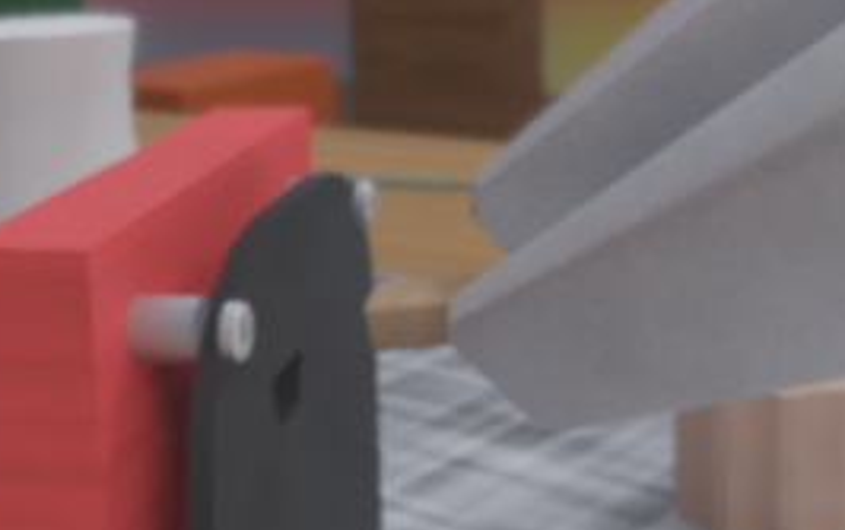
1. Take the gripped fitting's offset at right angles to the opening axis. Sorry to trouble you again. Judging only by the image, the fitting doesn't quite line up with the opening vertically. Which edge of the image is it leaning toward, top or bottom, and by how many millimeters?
Top, 6 mm
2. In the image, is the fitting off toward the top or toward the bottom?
Top
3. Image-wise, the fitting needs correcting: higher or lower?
Lower
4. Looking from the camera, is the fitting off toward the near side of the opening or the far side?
Near side
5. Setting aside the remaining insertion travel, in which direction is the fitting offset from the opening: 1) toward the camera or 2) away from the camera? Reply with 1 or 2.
1
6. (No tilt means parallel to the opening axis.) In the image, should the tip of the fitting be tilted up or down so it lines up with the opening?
up
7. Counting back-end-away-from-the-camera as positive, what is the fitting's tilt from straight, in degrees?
4 degrees
